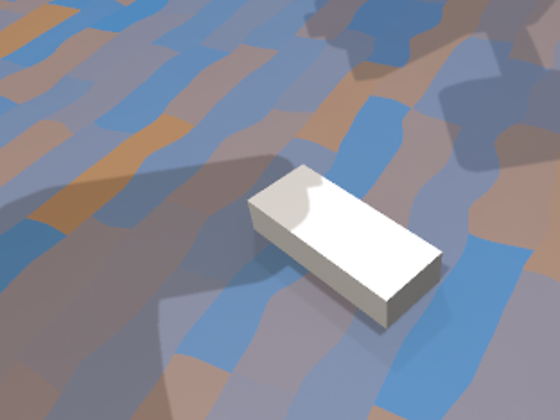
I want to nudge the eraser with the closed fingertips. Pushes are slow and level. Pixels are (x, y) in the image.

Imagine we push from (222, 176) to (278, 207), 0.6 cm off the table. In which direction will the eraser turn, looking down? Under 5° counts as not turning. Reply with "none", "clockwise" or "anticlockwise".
none
